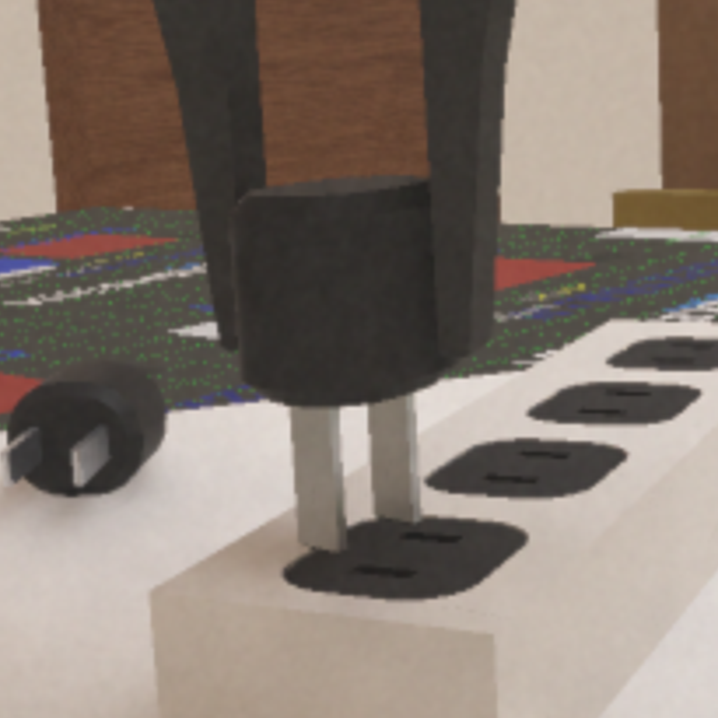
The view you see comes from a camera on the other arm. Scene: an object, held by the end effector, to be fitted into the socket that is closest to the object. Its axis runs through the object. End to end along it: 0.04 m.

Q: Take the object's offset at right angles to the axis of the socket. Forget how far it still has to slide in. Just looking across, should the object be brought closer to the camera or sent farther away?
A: closer

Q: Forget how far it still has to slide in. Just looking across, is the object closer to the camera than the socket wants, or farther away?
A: farther away

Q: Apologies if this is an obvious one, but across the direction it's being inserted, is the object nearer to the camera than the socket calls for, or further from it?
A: further

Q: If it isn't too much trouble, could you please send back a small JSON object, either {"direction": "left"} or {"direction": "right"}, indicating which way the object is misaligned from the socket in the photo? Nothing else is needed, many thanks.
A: {"direction": "left"}

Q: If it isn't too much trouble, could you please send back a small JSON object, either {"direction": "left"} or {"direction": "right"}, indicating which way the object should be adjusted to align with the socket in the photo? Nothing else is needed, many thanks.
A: {"direction": "right"}

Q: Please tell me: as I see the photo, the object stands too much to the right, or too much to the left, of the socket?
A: Too much to the left
